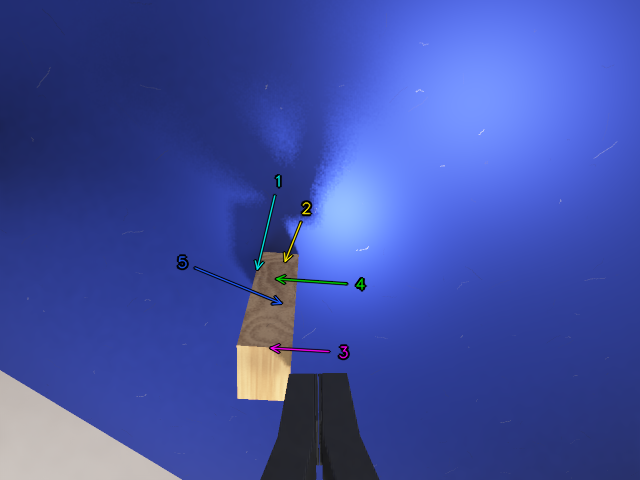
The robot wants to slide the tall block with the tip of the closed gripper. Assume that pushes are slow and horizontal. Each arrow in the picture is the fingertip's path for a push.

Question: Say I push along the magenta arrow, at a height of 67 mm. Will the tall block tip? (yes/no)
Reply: yes
